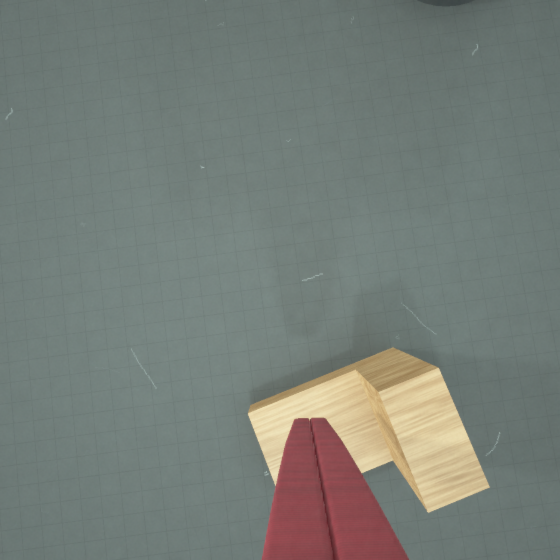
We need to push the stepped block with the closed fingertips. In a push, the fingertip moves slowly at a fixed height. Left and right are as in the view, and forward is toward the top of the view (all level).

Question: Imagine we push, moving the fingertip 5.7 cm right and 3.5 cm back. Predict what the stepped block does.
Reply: It slides, and turns counterclockwise by about 15° (seen from above).

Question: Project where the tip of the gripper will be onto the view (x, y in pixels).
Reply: (437, 505)

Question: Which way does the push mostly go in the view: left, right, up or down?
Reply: right

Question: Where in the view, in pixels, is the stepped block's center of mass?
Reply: (372, 421)
